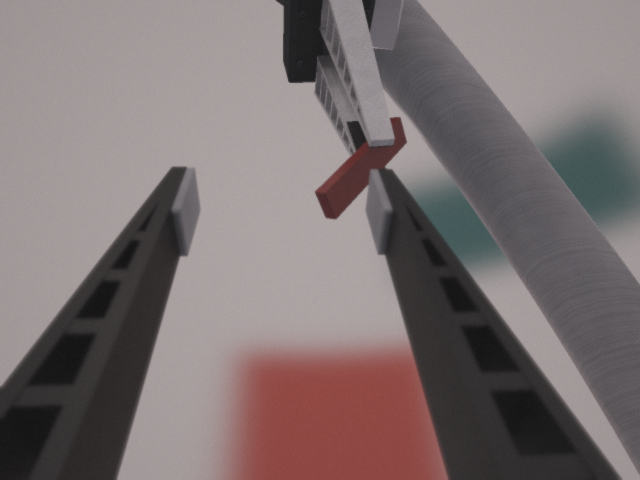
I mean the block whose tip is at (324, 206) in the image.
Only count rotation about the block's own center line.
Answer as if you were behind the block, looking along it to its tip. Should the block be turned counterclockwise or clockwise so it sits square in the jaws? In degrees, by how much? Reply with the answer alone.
30.5° counterclockwise

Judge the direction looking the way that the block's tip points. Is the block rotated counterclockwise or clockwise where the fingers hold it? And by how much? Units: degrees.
30.5° clockwise

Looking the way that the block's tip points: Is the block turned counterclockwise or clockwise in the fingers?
clockwise
